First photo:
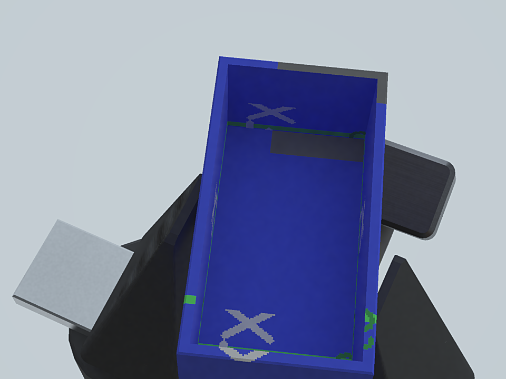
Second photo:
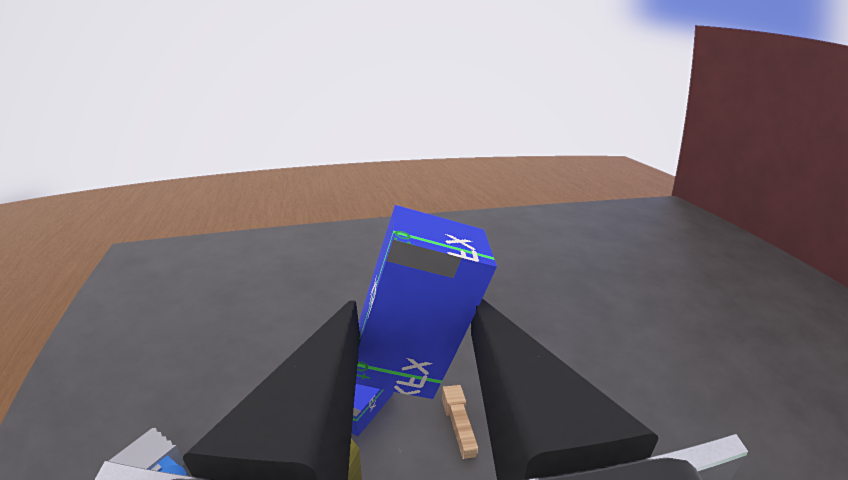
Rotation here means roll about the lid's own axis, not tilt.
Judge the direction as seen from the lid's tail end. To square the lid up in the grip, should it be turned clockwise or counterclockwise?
Counterclockwise

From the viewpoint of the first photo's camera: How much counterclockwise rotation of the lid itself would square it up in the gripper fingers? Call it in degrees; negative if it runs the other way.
-19
